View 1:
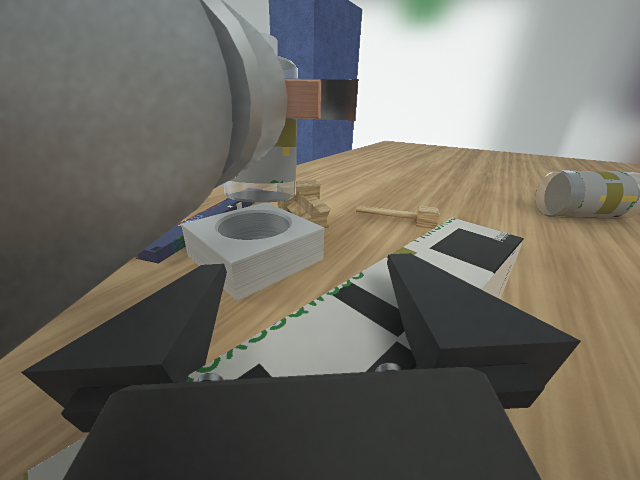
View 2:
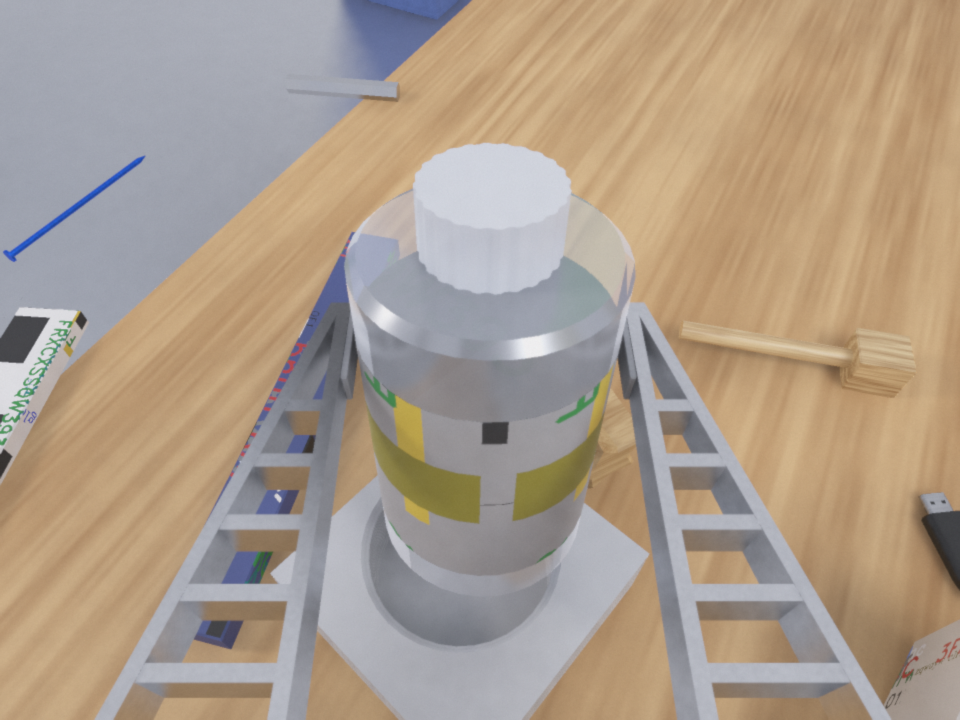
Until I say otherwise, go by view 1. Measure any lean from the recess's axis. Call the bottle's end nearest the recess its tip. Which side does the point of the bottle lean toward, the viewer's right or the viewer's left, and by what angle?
The viewer's left, 2.7°
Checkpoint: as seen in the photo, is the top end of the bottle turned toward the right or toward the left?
right
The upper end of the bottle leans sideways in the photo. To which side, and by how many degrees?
Right, 2.7°
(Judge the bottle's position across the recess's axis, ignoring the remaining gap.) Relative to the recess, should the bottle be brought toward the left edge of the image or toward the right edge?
It should be brought toward the left edge.
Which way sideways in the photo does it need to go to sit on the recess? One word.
left
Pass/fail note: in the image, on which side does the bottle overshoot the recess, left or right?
Right
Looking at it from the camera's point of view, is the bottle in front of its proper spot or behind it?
behind
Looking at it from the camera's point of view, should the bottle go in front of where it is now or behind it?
front
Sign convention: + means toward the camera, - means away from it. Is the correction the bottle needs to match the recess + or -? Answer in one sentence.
The correction is +.
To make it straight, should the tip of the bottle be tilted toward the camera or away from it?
The tip should be tilted 6.9° away from the camera.
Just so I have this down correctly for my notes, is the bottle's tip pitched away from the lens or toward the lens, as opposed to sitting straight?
Toward
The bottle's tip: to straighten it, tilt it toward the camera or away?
Away, by 6.9°.
